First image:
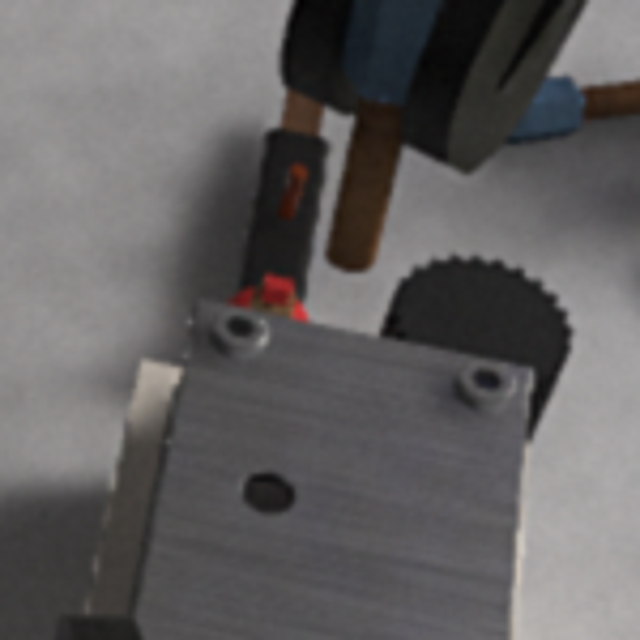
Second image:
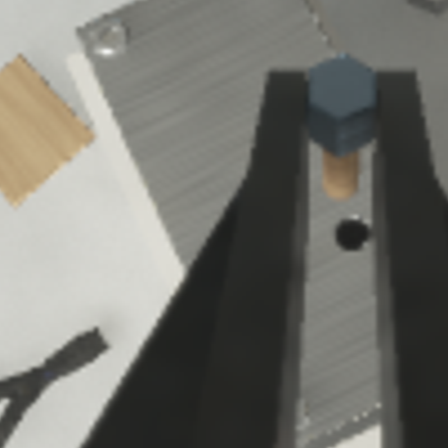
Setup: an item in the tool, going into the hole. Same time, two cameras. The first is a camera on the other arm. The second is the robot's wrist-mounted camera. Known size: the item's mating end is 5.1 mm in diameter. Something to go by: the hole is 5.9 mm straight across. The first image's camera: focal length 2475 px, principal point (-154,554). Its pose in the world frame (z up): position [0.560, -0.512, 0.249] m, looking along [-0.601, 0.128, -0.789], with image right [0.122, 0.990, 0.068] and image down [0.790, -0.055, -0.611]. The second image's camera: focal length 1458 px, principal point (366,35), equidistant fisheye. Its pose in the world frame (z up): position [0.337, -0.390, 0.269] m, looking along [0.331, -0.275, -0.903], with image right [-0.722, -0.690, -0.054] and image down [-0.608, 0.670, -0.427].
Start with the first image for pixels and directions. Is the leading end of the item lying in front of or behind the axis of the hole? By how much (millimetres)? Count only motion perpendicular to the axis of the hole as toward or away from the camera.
3.2 mm behind
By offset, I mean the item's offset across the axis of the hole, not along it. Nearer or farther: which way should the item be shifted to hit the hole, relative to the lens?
Nearer
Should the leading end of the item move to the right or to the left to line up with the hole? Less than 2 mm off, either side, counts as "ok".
ok
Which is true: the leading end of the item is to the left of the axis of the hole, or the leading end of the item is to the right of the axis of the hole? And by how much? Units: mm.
0.6 mm right
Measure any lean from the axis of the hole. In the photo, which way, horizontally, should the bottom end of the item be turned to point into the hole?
Left
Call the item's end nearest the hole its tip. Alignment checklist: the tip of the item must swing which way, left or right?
left
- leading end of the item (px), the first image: (350,255)
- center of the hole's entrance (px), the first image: (267,492)
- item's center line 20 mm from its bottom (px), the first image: (386,96)
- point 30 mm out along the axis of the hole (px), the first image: (328,303)
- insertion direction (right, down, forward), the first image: [-0.07, 0.61, 0.79]
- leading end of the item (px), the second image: (340,182)
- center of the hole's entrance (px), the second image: (352,233)
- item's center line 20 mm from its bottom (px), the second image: (341,131)
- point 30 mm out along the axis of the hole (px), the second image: (339,170)
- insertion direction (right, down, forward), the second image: [0.05, 0.43, 0.90]
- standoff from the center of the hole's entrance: 33.9 mm
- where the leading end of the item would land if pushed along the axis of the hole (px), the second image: (355,252)
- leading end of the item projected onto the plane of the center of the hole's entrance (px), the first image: (279,473)
